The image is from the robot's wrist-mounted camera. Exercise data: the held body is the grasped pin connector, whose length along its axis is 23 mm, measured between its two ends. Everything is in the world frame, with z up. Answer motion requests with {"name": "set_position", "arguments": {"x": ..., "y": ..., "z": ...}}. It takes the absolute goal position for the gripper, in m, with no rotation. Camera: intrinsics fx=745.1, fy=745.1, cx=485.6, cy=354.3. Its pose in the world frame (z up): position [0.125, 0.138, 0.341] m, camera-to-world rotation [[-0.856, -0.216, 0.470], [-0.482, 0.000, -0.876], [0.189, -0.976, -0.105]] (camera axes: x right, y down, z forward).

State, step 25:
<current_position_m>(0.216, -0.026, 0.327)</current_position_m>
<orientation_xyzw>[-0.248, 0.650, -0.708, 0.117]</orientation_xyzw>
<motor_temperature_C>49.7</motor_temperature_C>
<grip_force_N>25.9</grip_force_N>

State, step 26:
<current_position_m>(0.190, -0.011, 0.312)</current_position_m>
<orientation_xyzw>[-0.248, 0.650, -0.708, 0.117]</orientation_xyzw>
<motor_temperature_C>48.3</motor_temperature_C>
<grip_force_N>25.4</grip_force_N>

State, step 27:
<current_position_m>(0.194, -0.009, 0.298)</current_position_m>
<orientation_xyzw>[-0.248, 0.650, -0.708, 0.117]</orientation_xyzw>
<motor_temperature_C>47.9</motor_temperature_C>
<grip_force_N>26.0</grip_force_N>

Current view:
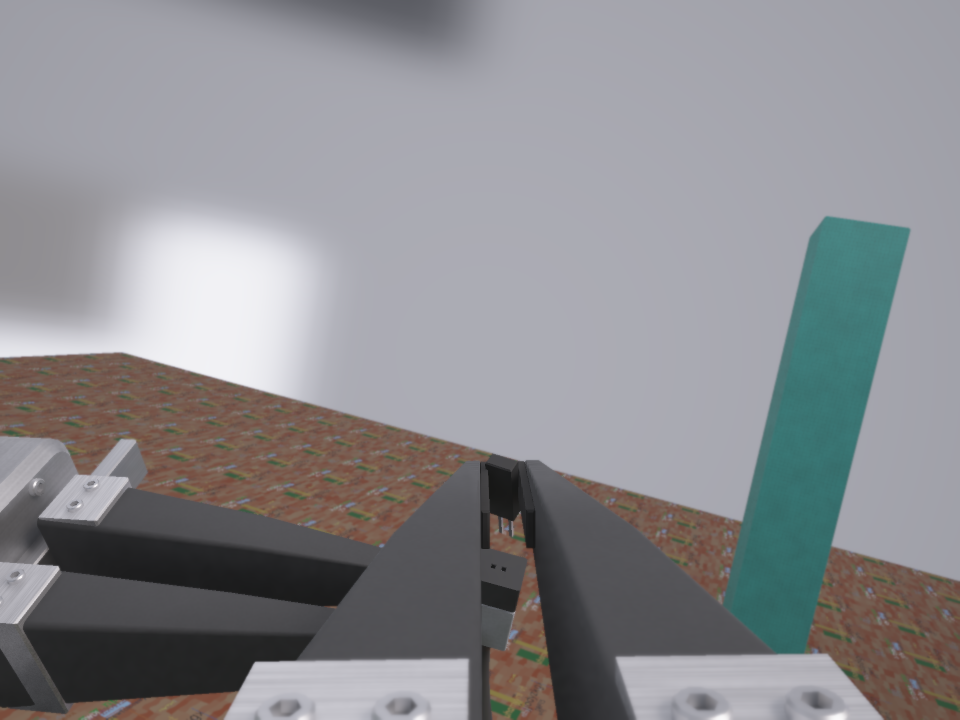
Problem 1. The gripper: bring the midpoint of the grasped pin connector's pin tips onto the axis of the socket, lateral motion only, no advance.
{"name": "set_position", "arguments": {"x": 0.194, "y": -0.008, "z": 0.297}}

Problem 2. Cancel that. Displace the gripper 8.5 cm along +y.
{"name": "set_position", "arguments": {"x": 0.194, "y": 0.076, "z": 0.298}}

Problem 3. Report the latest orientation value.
[-0.248, 0.650, -0.708, 0.117]
